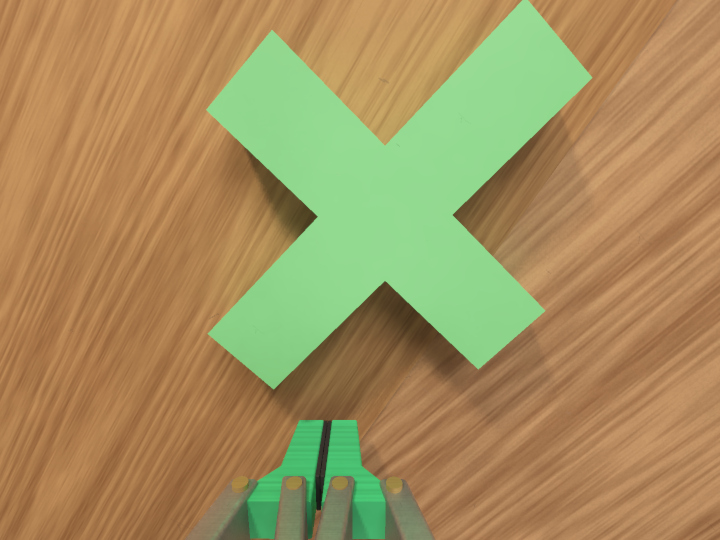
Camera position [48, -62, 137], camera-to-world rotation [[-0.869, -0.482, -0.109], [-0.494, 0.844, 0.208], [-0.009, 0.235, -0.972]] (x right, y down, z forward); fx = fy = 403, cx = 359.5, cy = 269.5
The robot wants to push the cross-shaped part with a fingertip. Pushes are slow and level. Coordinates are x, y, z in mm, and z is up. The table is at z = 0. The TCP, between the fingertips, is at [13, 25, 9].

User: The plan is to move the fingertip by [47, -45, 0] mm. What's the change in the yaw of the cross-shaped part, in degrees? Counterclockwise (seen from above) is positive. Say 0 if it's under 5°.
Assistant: -28
